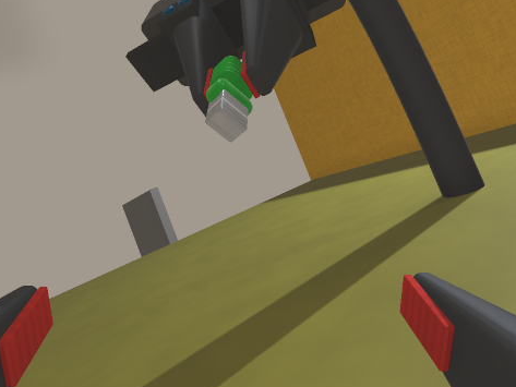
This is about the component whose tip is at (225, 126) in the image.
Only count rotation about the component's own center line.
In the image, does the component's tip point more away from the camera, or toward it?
toward

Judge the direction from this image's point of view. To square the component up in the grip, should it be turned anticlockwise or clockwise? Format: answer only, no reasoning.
clockwise
